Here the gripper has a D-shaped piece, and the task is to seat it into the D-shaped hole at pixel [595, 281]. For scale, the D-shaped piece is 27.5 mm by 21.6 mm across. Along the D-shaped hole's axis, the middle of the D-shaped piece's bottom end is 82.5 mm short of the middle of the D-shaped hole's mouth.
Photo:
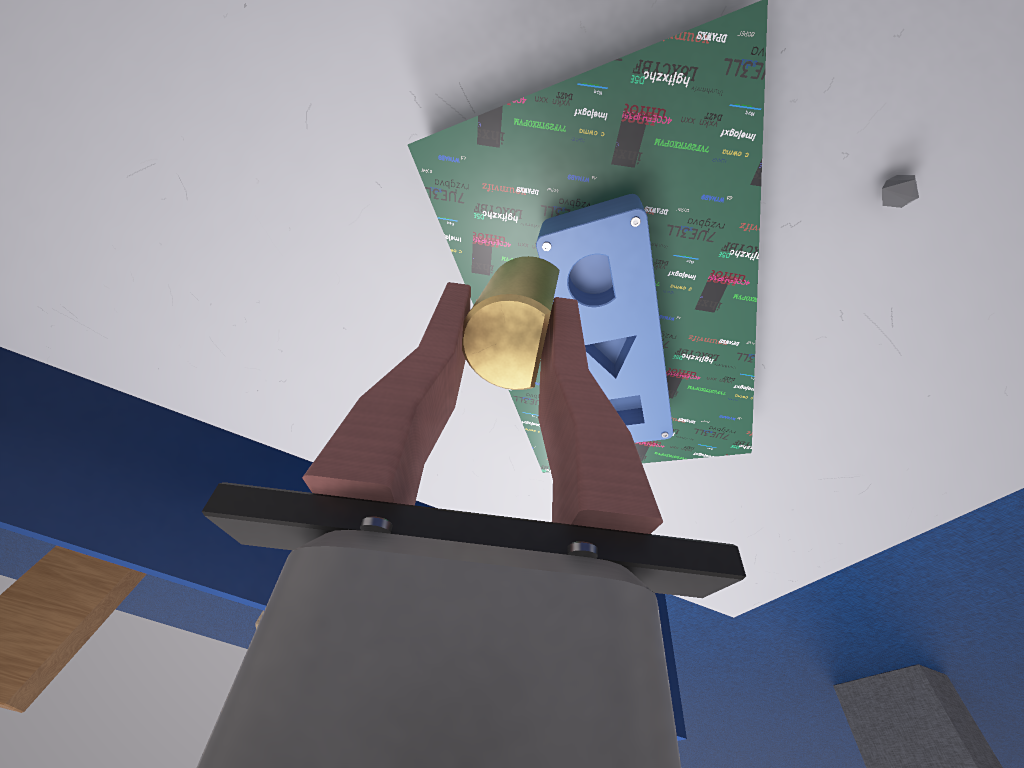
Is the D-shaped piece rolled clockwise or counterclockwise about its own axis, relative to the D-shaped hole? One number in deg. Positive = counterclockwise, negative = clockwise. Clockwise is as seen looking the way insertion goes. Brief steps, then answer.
Across its leading end, its midline runs from [500, 292] to [558, 303]
Matched to the D-shaped hole, that would run from [502, 304] to [557, 290]
So it's rolled about 26° clockwise
So: -26
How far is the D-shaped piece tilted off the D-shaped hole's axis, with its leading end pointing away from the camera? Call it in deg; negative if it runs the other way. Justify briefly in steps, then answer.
If it were straight, the D-shaped piece would be seen about 26° from end-on
It's seen about 22° from end-on
Its back end leans 26 - 22 = 4° toward the camera, so its leading end points away from the camera
So: 4
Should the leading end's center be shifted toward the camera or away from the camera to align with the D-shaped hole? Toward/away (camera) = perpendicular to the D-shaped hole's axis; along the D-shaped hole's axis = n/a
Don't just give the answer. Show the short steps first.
Leading end at [529, 297], D-shaped hole at [595, 281]
Gap along the axis ≈ 82.5 mm
Pushed straight in, it lands at [548, 224]
Its miss has a component of 55.4 px toward the camera
Scale that way ≈ 1.96 px/mm
Offset = 55.4 / 1.96 = 28.3 mm
So: Away
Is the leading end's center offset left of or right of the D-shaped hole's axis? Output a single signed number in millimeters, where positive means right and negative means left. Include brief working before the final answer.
Leading end at [529, 297], D-shaped hole at [595, 281]
Gap along the axis ≈ 82.5 mm
Pushed straight in, it lands at [548, 224]
Its miss has a component of 51.1 px left
Scale that way ≈ 1.98 px/mm
Offset = 51.1 / 1.98 = 25.8 mm
So: -25.8
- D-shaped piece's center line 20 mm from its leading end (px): [520, 323]
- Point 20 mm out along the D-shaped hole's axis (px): [596, 298]
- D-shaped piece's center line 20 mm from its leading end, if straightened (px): [521, 328]
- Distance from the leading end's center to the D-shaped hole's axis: 38.3 mm
